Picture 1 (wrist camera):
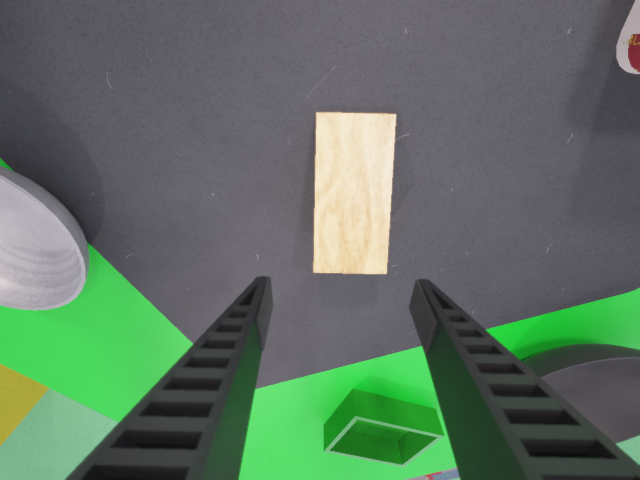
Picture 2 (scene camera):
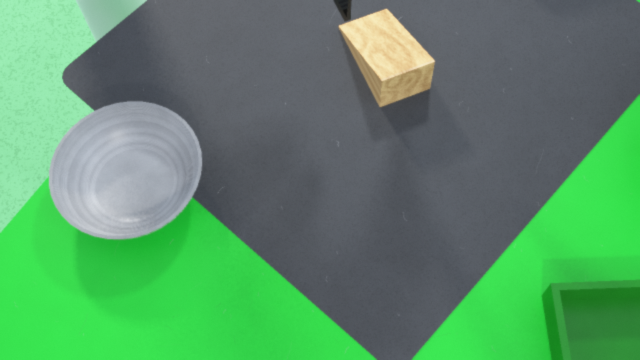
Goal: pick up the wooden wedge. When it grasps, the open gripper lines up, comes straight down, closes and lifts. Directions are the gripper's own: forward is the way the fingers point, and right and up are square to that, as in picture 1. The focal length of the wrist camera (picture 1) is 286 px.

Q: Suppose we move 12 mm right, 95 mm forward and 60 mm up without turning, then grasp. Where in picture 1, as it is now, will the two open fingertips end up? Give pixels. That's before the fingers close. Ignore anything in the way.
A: (306, 119) and (408, 120)

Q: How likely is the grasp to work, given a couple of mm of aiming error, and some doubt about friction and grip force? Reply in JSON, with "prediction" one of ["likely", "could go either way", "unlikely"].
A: {"prediction": "unlikely"}
